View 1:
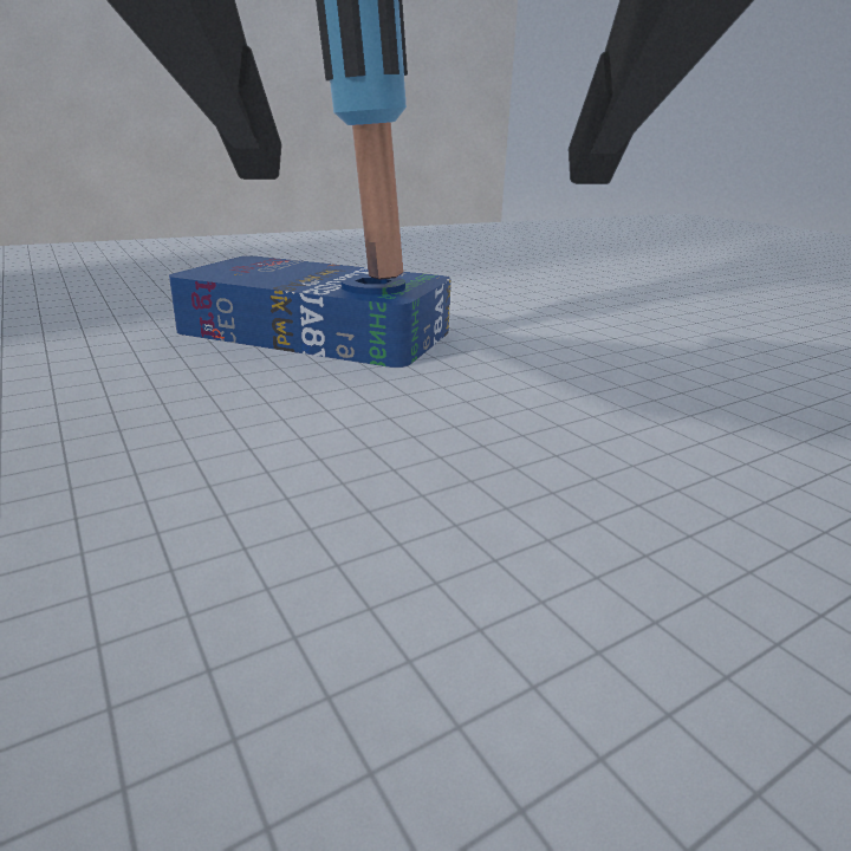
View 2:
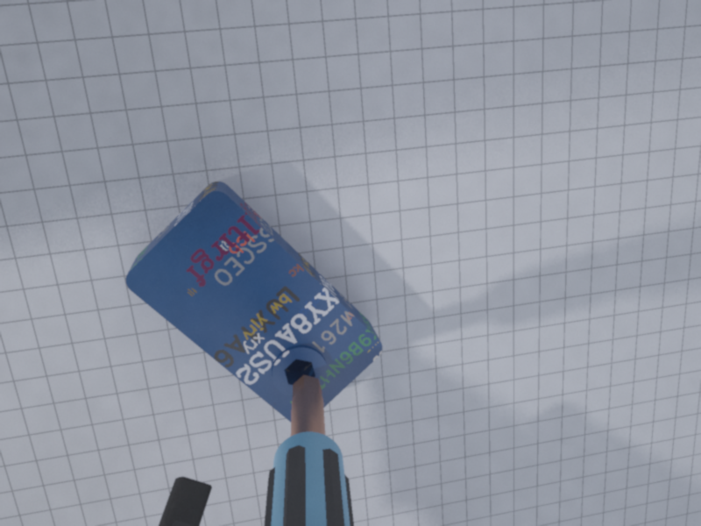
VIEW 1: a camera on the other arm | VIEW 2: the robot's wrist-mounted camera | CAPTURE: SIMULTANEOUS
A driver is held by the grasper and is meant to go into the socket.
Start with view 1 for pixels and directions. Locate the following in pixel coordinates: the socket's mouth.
(373, 280)
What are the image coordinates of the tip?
(386, 275)
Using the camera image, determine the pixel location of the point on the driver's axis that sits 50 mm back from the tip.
(366, 68)
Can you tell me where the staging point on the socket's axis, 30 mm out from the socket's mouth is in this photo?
(372, 165)
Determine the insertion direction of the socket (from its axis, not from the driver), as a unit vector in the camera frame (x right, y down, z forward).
[-0.03, 0.92, 0.40]
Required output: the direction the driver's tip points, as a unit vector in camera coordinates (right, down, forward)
[0.07, 0.90, 0.43]
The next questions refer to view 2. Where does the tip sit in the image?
(307, 387)
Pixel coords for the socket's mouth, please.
(300, 373)
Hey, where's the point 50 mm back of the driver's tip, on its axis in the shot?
(308, 484)
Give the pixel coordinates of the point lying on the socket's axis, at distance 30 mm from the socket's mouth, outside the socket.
(310, 422)
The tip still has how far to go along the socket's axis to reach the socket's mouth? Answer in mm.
2 mm
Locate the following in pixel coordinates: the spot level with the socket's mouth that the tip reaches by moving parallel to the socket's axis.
(306, 384)
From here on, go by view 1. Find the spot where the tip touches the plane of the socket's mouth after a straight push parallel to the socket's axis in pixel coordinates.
(386, 283)
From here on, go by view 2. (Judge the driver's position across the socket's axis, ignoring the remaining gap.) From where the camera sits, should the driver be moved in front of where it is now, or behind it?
in front
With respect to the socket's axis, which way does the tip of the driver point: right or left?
Right
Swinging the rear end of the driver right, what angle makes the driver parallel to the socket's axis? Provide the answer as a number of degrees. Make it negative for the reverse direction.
+6
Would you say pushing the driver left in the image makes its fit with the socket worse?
No
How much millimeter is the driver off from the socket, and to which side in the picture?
1 mm to the right
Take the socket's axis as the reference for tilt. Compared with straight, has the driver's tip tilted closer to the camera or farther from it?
Farther from the camera.
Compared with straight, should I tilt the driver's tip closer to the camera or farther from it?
Closer to the camera.
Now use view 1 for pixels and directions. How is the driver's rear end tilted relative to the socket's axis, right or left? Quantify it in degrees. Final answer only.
Left, 6°
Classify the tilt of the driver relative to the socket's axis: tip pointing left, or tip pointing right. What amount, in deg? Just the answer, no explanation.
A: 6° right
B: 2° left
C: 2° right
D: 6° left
A
